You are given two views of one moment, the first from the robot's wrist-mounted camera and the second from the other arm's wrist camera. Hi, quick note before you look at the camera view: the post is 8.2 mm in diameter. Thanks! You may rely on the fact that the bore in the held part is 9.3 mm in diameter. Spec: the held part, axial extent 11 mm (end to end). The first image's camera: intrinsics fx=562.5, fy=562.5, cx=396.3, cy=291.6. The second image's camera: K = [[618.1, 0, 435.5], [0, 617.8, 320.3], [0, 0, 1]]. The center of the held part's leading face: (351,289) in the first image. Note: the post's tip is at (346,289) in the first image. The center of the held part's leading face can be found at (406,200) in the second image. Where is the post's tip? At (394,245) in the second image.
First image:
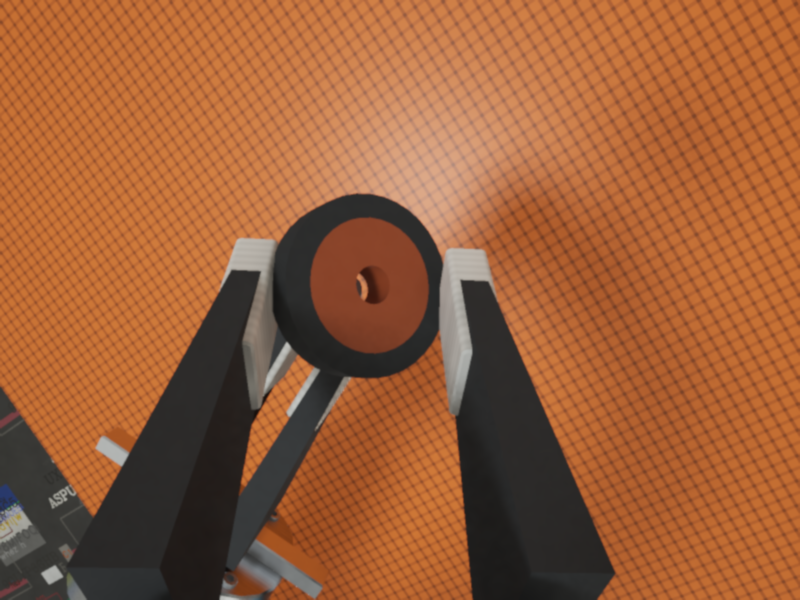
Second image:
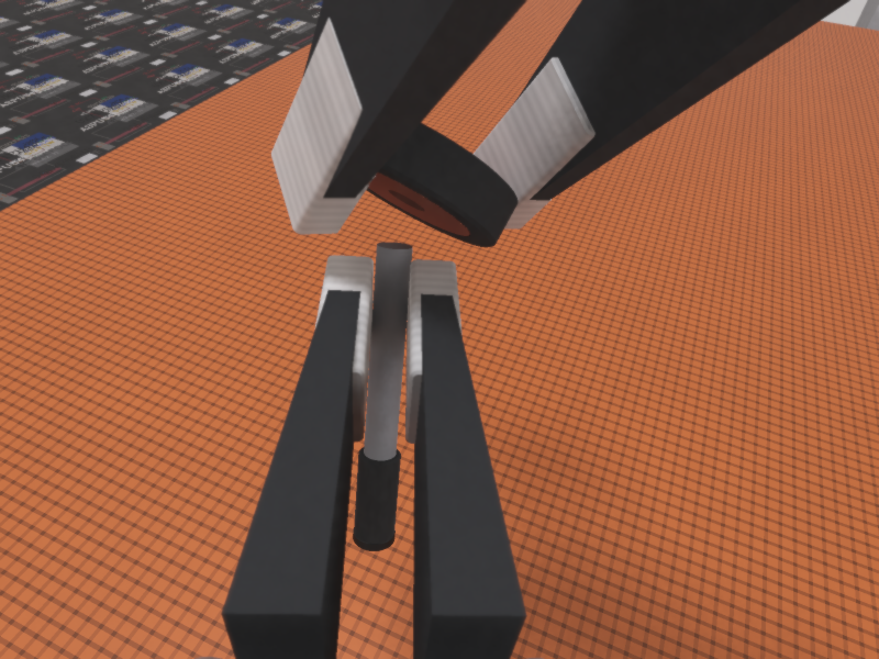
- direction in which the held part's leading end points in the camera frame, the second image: [-0.48, 0.88, 0.00]
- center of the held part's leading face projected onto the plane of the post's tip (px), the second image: (403,246)
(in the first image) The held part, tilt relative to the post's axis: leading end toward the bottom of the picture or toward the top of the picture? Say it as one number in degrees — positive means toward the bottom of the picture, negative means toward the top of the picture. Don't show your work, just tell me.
-1.2
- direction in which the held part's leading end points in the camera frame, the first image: [-0.54, 0.09, 0.84]
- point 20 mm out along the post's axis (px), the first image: (345,278)
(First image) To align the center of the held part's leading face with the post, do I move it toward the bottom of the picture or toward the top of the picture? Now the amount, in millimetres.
up, 1.3 mm
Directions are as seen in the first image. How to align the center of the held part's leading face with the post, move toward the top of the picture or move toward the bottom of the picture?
up
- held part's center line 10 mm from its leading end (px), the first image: (371,285)
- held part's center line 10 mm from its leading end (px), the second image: (428,161)
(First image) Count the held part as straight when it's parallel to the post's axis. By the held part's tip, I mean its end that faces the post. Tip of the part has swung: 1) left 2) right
1
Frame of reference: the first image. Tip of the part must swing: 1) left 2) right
2
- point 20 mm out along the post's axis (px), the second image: (401,155)
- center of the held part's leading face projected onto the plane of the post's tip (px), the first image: (352,294)
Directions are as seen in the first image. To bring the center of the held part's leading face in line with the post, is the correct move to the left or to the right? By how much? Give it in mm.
left, 1.4 mm
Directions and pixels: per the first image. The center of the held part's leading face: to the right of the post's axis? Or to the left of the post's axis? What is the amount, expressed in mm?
right, 1.4 mm
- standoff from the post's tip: 10.4 mm
